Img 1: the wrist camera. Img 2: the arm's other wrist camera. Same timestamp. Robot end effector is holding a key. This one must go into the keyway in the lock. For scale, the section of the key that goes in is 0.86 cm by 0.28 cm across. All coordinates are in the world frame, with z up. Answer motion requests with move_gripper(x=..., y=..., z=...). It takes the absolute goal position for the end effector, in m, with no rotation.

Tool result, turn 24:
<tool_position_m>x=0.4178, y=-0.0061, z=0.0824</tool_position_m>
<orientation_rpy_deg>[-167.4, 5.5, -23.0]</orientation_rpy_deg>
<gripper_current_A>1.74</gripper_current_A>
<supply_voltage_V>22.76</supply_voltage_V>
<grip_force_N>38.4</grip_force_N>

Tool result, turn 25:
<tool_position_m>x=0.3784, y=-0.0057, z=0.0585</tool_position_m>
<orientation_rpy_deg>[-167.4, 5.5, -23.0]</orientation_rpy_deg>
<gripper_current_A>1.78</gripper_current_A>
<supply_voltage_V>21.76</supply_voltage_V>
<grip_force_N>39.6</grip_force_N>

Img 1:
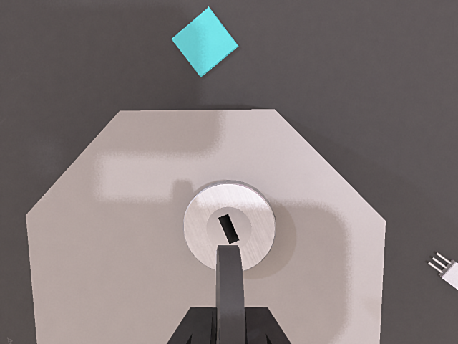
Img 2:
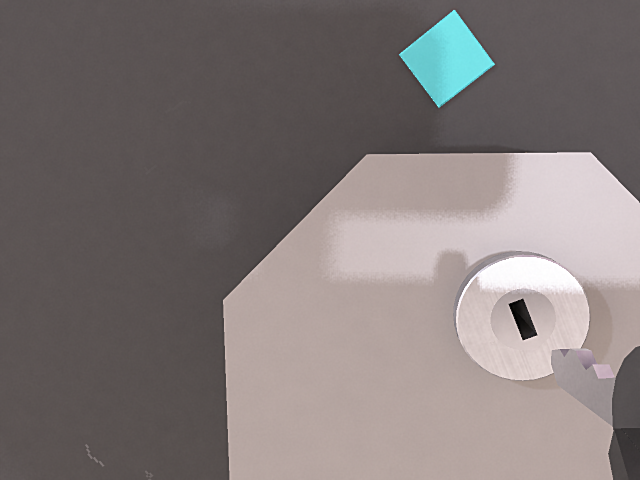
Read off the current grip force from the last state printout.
39.6 N
